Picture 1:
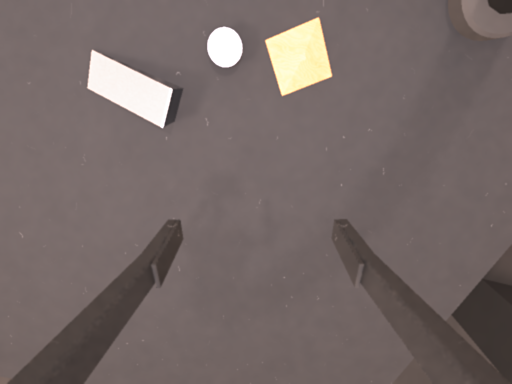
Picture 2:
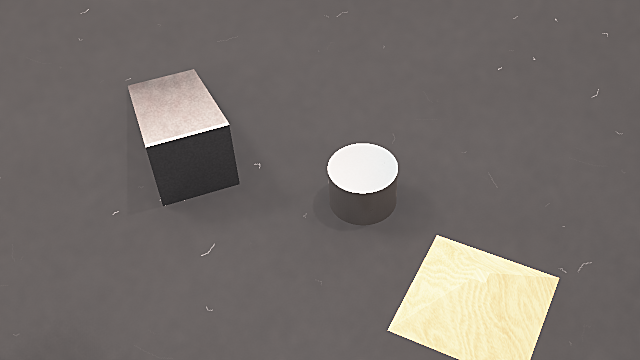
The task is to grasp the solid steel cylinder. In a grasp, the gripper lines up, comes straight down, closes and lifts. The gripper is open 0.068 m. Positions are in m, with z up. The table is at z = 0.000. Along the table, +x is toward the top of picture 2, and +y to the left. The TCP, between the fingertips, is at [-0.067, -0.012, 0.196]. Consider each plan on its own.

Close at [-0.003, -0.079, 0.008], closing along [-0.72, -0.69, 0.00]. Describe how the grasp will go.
A finger hits the solid steel cylinder on the way in.

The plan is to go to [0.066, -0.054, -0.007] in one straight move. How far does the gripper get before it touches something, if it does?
About 0.211 m

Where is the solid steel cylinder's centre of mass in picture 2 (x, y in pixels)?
[362, 183]

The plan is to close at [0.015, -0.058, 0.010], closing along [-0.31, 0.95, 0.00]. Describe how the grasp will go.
It's held firmly, and lifts cleanly.

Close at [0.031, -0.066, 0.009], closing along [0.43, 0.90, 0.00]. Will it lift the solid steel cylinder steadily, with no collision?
No

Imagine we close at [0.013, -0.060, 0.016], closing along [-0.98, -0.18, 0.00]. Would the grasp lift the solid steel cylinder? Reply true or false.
true

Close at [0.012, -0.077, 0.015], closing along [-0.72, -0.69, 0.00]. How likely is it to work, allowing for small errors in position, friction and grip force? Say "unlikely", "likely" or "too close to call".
too close to call

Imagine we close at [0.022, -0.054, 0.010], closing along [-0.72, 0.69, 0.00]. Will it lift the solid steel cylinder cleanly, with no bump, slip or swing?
Yes

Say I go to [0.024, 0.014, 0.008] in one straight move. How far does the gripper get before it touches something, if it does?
About 0.182 m
